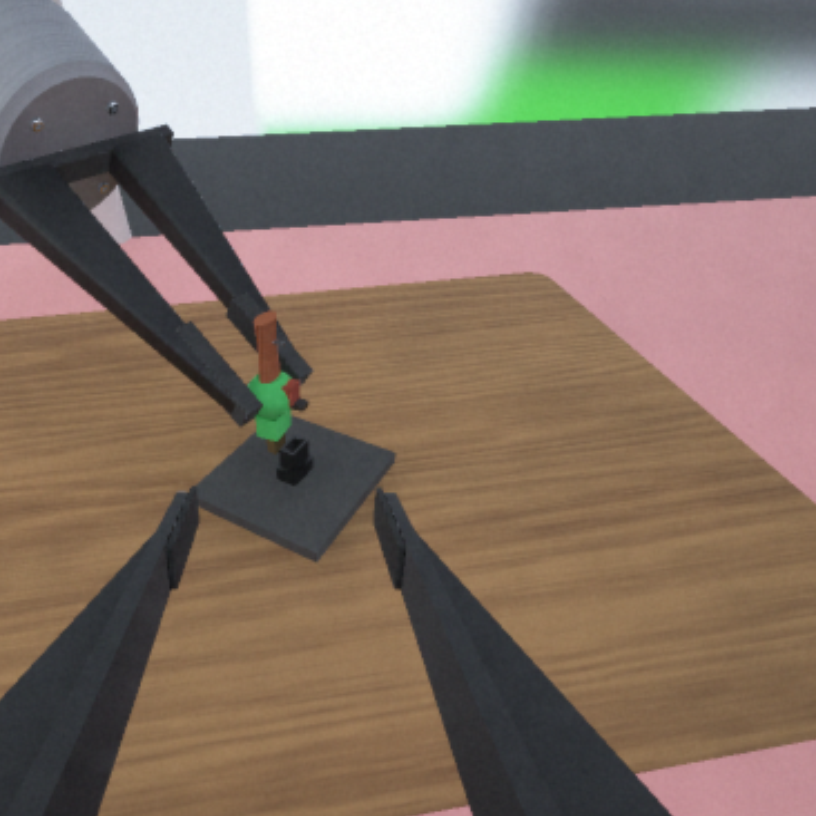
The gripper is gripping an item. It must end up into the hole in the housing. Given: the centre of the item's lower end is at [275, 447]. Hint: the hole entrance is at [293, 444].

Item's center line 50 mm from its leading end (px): [267, 346]
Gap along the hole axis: 3.9 mm
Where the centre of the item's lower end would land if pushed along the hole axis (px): [276, 454]
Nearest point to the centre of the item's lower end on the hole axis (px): [293, 437]
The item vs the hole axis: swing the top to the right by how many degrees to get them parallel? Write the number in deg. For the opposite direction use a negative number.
0
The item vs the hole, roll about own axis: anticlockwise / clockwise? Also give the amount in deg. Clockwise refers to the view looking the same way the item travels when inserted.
Unclear from this view: probably between 14° clockwise and 24° anticlockwise. A closer look or another angle would help.
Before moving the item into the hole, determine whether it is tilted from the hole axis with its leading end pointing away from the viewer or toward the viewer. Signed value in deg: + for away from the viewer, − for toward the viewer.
-2
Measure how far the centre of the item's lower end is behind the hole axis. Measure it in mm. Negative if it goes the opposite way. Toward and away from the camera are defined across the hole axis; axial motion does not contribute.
-6.8
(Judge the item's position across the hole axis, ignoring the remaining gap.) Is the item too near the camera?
Yes
